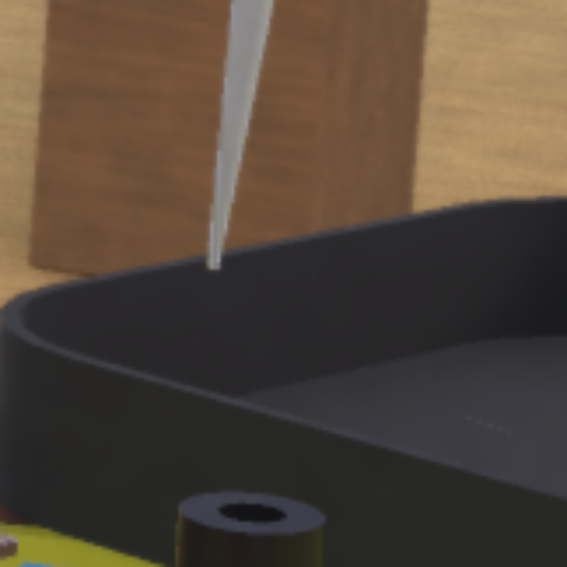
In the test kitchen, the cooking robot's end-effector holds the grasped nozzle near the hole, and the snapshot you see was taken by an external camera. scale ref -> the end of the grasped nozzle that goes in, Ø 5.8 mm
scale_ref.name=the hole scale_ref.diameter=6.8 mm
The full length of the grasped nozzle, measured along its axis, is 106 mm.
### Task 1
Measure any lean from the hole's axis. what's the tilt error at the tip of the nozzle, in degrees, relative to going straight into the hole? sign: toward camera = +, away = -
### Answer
-5°

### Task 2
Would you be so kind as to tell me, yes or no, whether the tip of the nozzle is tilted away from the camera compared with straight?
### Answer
Yes

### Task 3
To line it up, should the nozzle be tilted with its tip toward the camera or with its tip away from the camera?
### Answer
Tilt it 5° with its tip toward the camera.

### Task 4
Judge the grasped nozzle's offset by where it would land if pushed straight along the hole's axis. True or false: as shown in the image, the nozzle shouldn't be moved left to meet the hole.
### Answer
True

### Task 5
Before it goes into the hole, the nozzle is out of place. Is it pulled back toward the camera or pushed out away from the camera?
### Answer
Pushed out

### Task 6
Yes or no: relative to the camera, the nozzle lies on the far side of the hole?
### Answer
Yes

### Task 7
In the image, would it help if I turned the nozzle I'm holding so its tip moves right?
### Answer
Yes

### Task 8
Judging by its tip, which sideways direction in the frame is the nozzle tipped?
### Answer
Left

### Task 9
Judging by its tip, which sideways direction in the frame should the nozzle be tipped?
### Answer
Right
